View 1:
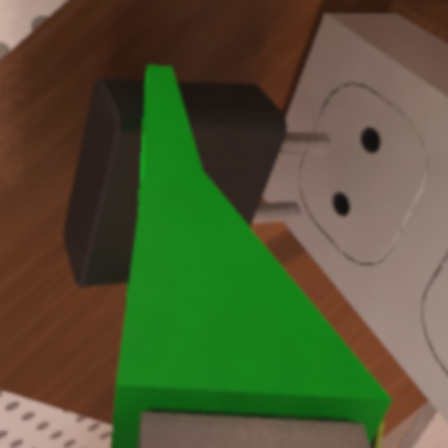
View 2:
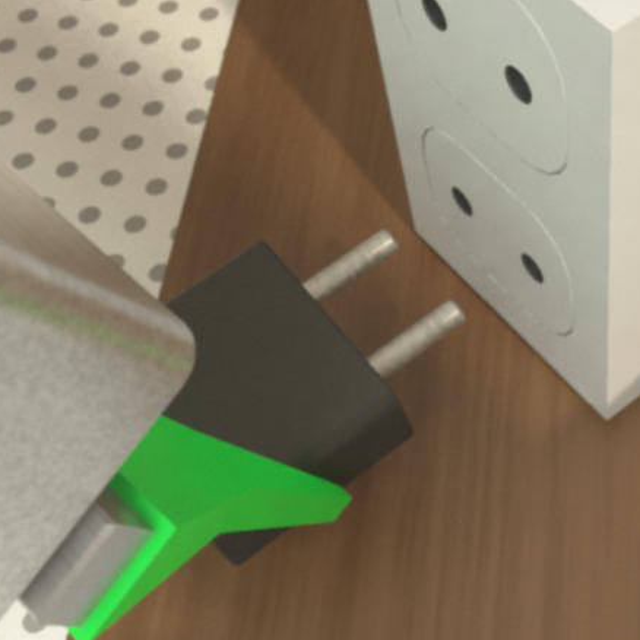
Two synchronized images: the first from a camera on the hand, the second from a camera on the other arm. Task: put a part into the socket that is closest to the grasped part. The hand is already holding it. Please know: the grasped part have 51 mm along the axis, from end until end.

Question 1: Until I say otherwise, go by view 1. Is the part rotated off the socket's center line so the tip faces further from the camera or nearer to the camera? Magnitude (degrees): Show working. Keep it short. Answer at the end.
If it were straight, the part would be seen about 50° from end-on
It's seen about 52° from end-on
Its tail end leans 52 - 50 = 2° further from the camera, so its tip points nearer to the camera
=> nearer, 2°
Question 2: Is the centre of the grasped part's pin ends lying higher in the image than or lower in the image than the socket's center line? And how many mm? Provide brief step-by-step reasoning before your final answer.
Tip at (310, 177), socket at (355, 173)
Gap along the axis ≈ 14.3 mm
Pushed straight in, it lands at (358, 170)
Its miss has a component of 1.8 px toward the top of the picture
Scale that way ≈ 4.47 px/mm
Offset = 1.8 / 4.47 = 0.4 mm
=> higher, 0.4 mm
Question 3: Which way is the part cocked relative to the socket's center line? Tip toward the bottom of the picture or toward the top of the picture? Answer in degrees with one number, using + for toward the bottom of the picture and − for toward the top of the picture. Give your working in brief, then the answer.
Tip at (310, 177)
50 mm back along its center line: (92, 185)
If it were straight, that would be at (98, 209)
The difference has a component of 24.5 px toward the top of the picture
At about 5.5 px/mm, that's 24.5 / 5.5 = 4.5 mm
Its tail end leans asin(4.5 / 50) = 5° that way, so its tip points toward the bottom of the picture
=> 5
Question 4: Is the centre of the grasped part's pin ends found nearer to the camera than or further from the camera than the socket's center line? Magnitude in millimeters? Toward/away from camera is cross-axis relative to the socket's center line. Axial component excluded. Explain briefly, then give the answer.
View 1: tip at (310, 177), socket at (355, 173)
View 2: tip at (424, 273), socket at (496, 234)
Let g be the gap along the axis, d the offset away from view 1's camera, and s the offset downward in view 1
s ≈ -0.4 mm
In view 1 it looks 9.4 mm out along the axis: 0.71 g + 0.7 d = 9.4
In view 2 it looks -1.3 mm across the axis (down is positive): 0.98 d + 0.19 s = -1.3
Solving: g = 14.5 mm, d = -1.2 mm
=> nearer, 1.2 mm
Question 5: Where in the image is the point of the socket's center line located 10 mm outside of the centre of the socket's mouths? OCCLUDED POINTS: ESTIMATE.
(322, 178)
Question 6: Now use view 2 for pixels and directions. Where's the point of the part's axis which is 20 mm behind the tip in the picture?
(324, 344)
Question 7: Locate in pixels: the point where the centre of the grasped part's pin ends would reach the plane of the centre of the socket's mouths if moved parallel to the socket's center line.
(492, 228)
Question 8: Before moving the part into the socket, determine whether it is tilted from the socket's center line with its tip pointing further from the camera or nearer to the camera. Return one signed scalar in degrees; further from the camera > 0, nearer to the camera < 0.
-6
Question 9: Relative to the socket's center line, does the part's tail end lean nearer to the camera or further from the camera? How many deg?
further, 6°
